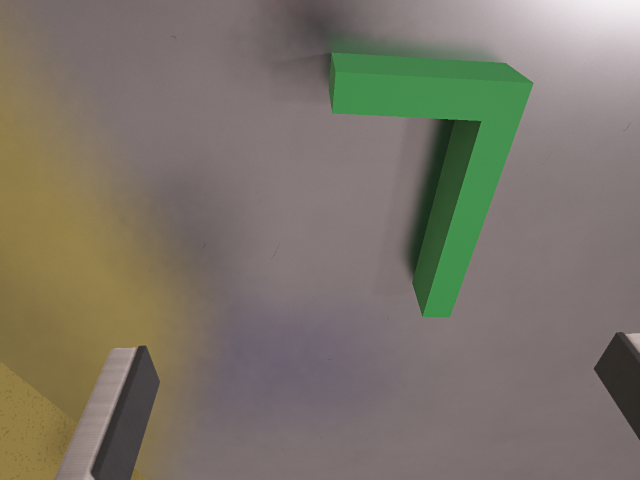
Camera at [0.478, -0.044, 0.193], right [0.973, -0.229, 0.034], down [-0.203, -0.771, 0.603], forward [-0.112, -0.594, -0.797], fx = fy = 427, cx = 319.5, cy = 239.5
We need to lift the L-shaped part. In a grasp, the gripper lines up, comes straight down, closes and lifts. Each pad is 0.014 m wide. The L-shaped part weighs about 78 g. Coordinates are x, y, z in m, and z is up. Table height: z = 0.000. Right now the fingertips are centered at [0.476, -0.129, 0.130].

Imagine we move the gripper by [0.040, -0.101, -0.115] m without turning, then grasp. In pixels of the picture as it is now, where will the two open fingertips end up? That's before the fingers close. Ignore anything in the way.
[354, 289] and [535, 285]

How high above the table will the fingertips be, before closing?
0.015 m

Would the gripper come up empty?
No.
